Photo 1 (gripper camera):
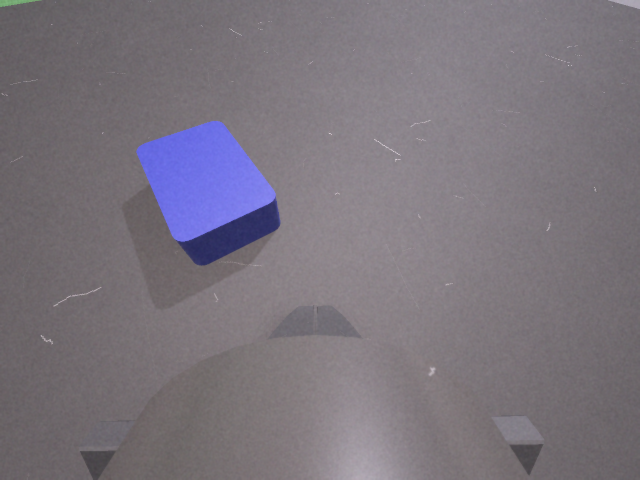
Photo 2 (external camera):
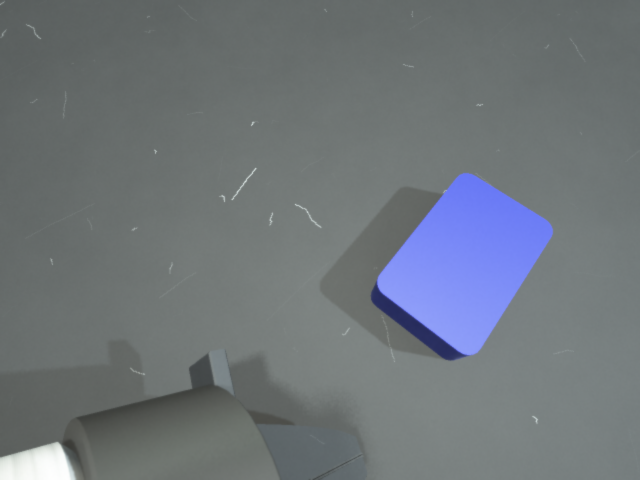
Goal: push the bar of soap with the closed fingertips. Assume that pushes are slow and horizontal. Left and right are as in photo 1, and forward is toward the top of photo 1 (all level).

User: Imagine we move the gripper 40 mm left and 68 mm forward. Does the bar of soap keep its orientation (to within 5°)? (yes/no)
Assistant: no

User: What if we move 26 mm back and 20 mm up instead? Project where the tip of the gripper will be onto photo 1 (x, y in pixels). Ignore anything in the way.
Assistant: (314, 399)
